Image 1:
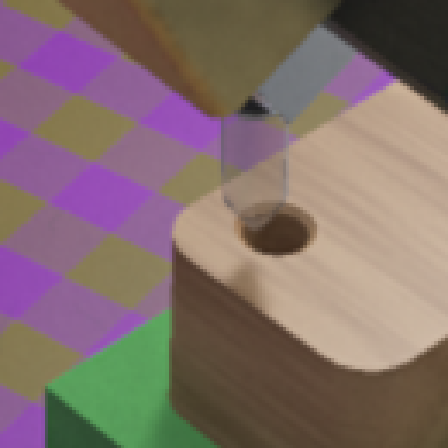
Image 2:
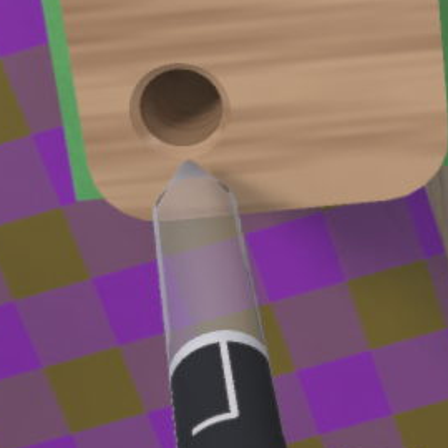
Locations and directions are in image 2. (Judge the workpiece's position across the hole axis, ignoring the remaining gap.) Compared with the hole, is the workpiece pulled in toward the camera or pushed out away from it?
Pushed out

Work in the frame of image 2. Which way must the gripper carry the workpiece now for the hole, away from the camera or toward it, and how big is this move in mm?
Toward the camera, 5 mm.

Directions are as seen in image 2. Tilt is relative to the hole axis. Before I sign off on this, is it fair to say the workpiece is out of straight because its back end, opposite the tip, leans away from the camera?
Yes

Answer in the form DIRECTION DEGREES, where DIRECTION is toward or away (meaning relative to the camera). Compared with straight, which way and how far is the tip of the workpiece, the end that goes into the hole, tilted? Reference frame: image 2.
toward 8

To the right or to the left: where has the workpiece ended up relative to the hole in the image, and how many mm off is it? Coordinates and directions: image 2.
To the right, 3 mm

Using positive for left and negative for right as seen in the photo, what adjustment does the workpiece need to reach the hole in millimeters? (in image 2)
+3 mm

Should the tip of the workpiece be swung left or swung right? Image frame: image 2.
It should be swung right.
